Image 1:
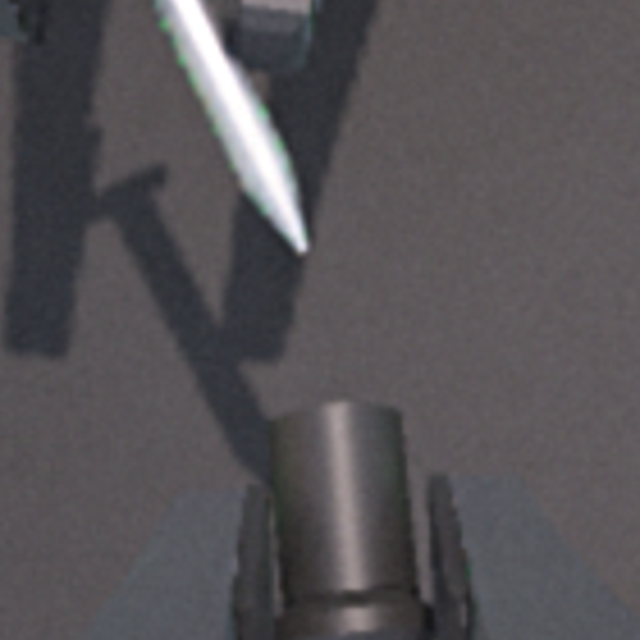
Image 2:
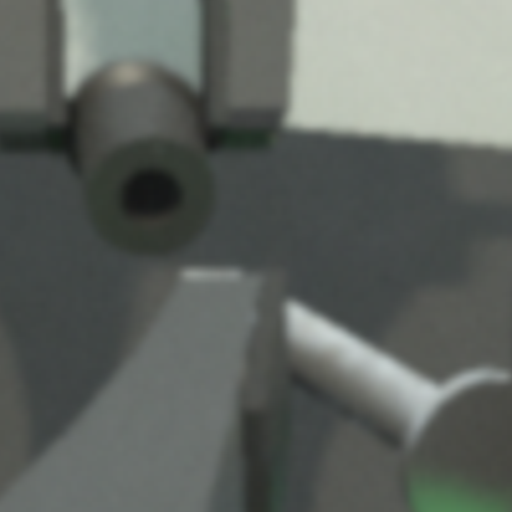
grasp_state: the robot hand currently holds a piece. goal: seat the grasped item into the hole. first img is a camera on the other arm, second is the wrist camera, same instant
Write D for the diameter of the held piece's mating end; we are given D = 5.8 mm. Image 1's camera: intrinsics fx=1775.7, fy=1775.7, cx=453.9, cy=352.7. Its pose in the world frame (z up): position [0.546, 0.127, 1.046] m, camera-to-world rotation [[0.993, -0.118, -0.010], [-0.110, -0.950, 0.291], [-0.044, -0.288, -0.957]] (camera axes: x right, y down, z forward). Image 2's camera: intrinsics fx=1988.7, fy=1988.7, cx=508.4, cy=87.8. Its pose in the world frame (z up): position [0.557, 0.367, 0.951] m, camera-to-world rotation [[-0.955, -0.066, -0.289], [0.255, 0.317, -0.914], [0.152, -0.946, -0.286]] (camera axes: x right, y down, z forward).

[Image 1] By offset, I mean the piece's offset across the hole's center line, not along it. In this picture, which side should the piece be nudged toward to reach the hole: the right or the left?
It should be nudged toward the right.
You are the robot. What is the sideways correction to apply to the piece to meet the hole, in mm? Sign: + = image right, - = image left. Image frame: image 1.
+1.4 mm
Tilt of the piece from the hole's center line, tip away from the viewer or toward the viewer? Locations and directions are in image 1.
Away
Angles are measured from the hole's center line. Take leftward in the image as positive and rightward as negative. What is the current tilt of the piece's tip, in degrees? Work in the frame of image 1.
-20°
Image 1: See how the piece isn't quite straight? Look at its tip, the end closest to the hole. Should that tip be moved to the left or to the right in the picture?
Left
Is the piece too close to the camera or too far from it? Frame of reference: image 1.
Too far
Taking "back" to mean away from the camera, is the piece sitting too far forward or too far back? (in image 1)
too far back
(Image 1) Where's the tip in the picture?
[304, 251]
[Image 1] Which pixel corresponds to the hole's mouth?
[334, 422]
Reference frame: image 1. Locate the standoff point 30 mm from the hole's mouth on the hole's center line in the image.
[308, 144]
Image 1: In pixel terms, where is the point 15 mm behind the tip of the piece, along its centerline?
[242, 125]
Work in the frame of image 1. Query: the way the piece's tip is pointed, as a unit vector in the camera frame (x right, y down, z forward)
[0.44, 0.88, -0.16]
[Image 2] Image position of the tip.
[184, 276]
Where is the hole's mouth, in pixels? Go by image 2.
[151, 197]
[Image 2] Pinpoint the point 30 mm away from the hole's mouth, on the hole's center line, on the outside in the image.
[182, 319]
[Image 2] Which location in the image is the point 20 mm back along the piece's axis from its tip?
[287, 339]
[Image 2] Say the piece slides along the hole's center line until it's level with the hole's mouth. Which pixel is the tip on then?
[165, 204]
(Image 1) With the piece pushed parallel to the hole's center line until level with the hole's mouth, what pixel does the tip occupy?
[320, 425]
